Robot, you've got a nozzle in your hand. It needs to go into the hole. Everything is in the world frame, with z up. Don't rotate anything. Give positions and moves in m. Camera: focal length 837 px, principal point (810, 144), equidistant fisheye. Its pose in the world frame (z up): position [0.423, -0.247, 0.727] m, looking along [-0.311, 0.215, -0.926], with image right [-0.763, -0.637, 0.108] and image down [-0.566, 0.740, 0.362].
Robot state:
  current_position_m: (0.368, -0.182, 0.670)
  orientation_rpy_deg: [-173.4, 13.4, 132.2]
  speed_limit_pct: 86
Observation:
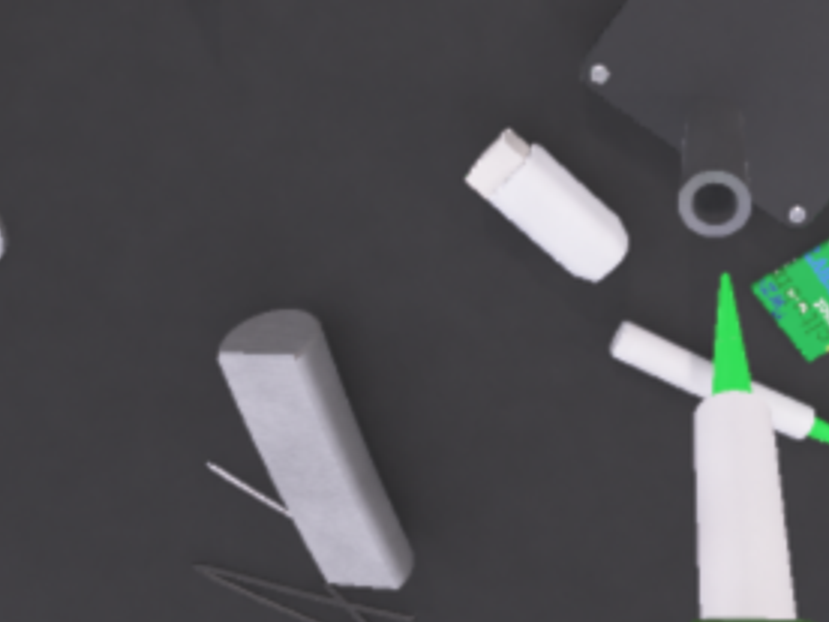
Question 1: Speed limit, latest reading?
86%

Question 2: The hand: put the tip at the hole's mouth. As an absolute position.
(0.370, -0.182, 0.643)

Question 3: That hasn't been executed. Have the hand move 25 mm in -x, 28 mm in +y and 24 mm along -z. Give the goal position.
(0.343, -0.154, 0.646)
